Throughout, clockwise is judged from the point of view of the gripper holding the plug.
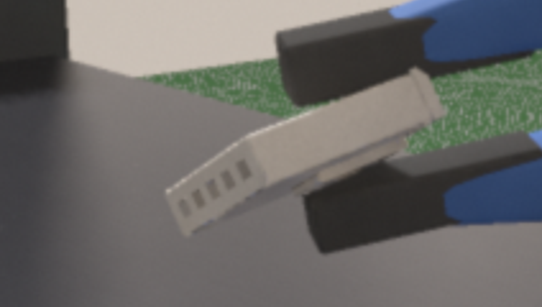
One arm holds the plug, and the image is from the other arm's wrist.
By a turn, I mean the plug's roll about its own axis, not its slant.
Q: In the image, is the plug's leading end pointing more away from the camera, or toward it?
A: Toward

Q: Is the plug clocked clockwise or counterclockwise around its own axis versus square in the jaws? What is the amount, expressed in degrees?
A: 29° clockwise
